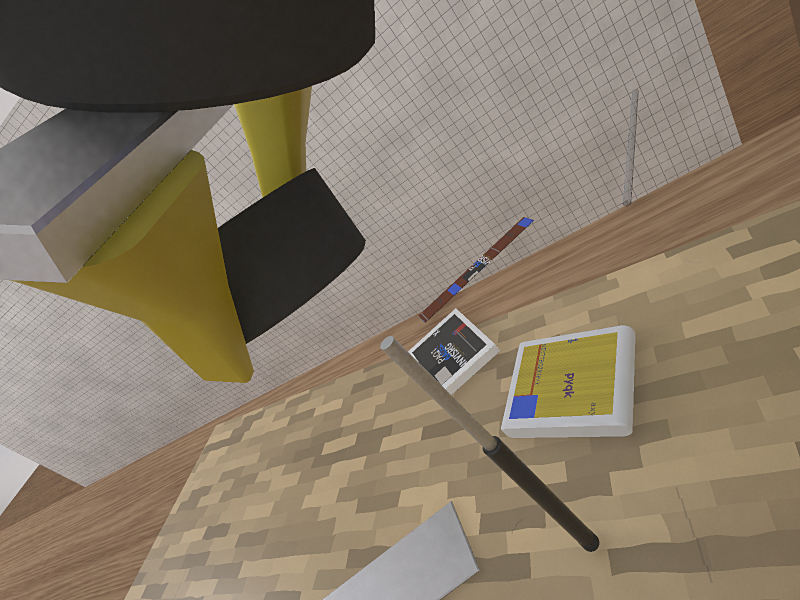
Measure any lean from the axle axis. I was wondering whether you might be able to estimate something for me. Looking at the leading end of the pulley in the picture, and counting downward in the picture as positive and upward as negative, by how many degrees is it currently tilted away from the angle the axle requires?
+9°
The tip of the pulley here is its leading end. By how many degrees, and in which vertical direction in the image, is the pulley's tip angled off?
9° down
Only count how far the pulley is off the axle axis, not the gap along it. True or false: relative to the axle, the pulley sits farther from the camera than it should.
False
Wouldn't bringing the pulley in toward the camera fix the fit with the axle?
No
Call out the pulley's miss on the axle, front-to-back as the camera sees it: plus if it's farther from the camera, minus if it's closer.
-7.2 mm
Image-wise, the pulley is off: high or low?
Low
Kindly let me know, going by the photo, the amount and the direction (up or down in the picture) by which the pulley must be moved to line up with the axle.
Up, 8.3 mm
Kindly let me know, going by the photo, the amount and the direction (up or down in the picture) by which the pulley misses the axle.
Down, 8.3 mm
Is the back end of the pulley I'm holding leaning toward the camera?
No.
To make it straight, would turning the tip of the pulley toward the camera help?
No
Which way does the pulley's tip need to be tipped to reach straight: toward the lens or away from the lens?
Away from the lens, by 11°.
